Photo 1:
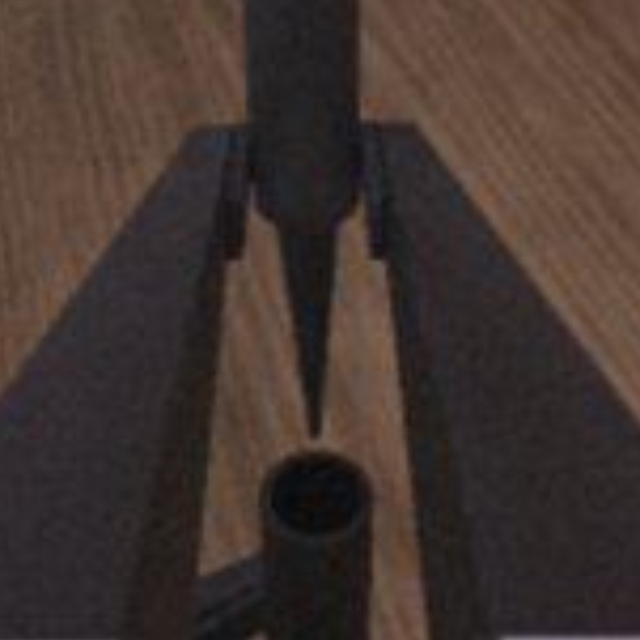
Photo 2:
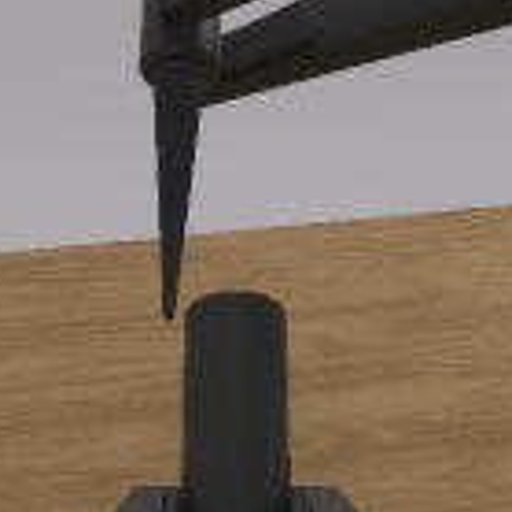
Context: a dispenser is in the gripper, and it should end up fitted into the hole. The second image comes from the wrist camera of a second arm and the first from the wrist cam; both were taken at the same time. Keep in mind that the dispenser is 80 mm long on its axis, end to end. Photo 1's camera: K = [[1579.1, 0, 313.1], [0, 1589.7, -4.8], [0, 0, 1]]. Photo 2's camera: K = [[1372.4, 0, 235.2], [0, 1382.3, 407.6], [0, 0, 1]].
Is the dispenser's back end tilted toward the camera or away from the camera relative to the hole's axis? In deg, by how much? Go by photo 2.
Toward, 1°
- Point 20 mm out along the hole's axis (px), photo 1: [315, 377]

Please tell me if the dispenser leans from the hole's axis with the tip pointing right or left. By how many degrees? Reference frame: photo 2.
Left, 1°

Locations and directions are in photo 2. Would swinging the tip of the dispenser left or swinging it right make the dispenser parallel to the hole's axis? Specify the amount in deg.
Right, 1°

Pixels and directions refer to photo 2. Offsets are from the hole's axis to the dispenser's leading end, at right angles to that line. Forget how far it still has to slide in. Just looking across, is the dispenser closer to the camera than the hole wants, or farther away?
farther away

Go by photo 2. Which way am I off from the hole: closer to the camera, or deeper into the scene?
Deeper into the scene.

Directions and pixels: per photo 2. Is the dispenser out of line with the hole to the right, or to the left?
left

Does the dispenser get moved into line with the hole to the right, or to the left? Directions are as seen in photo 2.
right
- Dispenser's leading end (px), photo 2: [168, 317]
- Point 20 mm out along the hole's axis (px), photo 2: [235, 185]
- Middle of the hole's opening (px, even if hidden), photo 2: [235, 316]
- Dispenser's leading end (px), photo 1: [314, 434]
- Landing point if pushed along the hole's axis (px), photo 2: [168, 319]
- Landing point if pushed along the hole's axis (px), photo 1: [314, 435]
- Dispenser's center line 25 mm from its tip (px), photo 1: [309, 288]
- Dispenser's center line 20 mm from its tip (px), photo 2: [174, 185]
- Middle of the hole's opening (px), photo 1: [316, 496]
